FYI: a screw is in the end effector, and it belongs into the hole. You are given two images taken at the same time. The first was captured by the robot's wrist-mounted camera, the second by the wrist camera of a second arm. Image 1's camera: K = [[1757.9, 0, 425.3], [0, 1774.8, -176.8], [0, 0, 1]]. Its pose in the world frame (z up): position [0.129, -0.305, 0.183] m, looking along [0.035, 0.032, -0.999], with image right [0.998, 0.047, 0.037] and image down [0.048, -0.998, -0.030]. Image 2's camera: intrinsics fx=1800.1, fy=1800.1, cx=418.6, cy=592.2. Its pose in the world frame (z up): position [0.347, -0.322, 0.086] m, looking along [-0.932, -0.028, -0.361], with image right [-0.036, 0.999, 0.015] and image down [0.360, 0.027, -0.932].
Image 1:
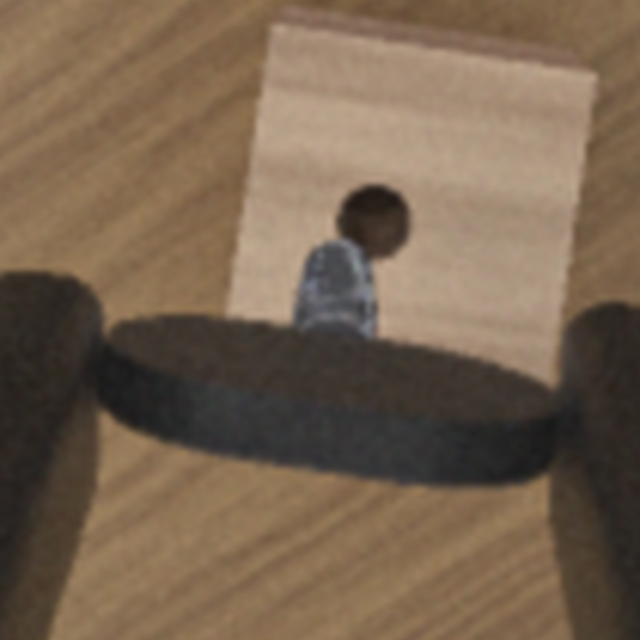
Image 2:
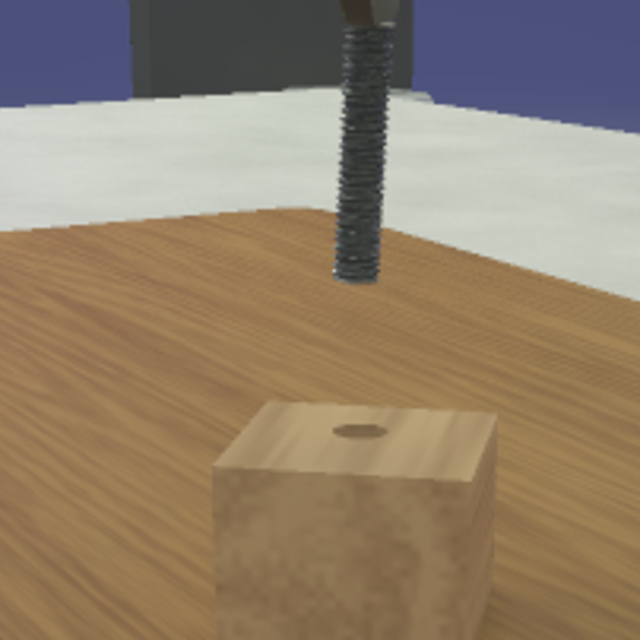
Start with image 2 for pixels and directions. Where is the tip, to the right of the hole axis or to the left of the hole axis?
left
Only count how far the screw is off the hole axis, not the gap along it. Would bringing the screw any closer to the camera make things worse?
No
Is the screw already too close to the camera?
No
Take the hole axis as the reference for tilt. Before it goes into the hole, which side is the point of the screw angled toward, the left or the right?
It's angled toward the left.
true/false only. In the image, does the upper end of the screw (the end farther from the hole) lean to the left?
false
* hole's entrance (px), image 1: [374, 222]
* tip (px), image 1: [337, 277]
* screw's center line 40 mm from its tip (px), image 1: [329, 399]
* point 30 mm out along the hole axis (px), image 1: [377, 303]
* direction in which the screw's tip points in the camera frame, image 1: [-0.04, 0.08, 1.00]
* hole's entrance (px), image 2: [360, 431]
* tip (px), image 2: [355, 280]
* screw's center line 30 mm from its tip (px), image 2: [369, 25]
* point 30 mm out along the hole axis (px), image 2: [361, 187]
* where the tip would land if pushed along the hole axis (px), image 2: [355, 424]
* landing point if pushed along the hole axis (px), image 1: [340, 230]
